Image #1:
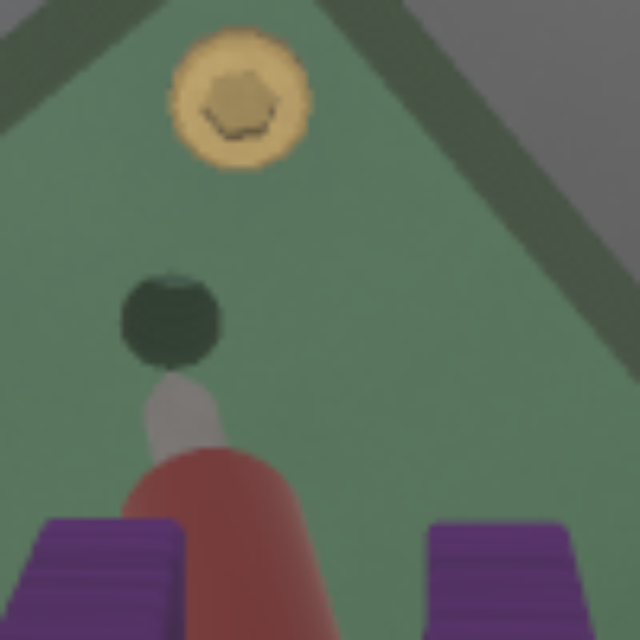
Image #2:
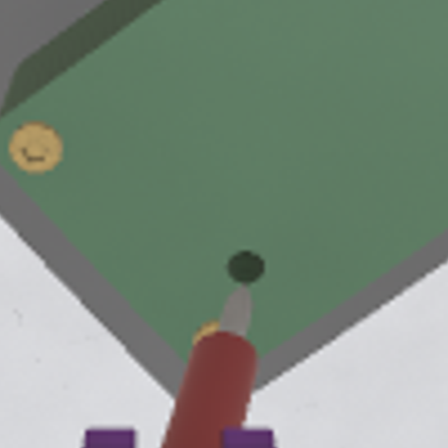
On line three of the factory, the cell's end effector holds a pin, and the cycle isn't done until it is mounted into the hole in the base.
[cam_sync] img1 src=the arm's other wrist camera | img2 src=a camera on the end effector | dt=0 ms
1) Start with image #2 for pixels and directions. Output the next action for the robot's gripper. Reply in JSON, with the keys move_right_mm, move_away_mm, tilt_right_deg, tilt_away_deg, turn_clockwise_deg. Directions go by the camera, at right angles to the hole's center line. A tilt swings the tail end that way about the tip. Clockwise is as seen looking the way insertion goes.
{"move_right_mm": 0.1, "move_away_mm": 0.5, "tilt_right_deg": 6, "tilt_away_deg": 0, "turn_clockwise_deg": 0}
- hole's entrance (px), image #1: (171, 321)
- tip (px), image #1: (170, 376)
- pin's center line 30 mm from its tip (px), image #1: (235, 632)
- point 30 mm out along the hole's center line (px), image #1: (153, 559)
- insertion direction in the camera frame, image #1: [-0.04, -0.36, 0.93]
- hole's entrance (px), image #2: (245, 267)
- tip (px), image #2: (244, 285)
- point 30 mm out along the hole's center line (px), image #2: (243, 382)
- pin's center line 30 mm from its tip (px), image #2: (212, 404)
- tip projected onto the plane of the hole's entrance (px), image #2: (244, 263)
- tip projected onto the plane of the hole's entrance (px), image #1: (174, 332)
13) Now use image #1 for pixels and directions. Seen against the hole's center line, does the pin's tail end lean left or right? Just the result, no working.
right
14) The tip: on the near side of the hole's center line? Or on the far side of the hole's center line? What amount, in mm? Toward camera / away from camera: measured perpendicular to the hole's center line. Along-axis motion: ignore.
far side, 1 mm
